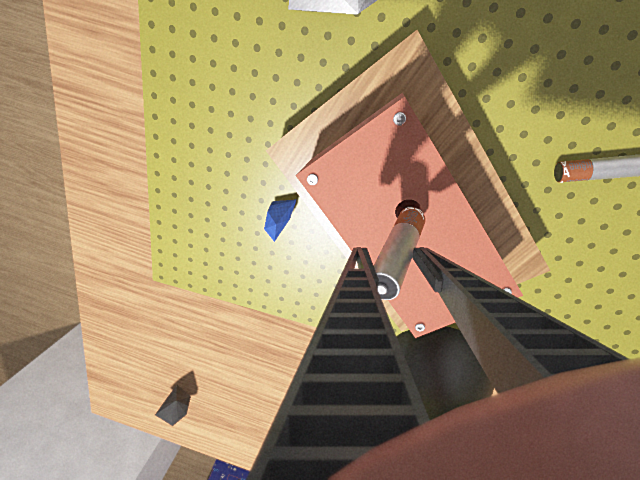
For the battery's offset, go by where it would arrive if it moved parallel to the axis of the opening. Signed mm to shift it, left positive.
1.1 mm
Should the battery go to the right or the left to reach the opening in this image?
The left
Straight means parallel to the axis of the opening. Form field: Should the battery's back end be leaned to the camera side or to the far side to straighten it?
The back end should be leaned 4° to the camera side.
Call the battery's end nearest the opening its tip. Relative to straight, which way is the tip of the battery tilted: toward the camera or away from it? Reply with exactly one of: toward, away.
toward
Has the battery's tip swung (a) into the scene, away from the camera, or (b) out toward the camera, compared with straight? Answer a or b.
b
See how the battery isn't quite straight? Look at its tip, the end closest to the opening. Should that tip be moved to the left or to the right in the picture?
Left
